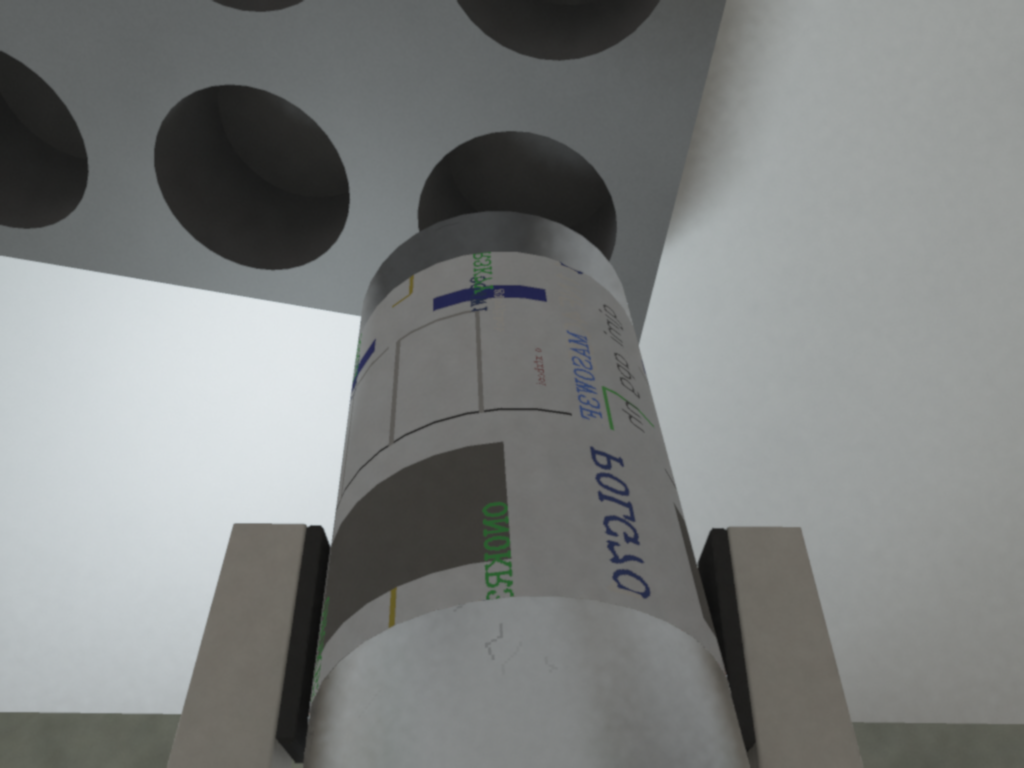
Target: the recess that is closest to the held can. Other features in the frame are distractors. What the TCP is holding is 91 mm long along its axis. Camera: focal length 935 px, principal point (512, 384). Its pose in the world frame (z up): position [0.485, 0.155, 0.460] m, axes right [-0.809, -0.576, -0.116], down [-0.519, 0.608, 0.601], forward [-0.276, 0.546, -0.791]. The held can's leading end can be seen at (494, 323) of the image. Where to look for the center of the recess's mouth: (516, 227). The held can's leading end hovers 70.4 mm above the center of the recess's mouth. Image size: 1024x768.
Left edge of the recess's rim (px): (418, 203)
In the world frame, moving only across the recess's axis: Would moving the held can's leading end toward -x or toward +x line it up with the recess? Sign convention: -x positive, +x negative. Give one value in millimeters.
7.7
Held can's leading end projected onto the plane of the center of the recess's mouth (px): (535, 150)
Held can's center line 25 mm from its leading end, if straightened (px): (472, 419)
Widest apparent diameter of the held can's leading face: 240 px
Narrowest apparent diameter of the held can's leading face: 196 px
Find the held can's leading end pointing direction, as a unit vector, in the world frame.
[0.15, 0.07, -0.99]
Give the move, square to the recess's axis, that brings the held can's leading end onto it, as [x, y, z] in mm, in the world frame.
[-7.7, 18.3, 0.0]
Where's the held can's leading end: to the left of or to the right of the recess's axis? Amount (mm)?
Right, 0.3 mm
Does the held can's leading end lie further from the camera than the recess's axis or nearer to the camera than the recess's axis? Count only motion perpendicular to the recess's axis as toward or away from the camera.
Nearer
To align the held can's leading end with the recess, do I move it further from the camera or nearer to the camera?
Further
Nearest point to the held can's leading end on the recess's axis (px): (471, 413)
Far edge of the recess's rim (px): (496, 308)
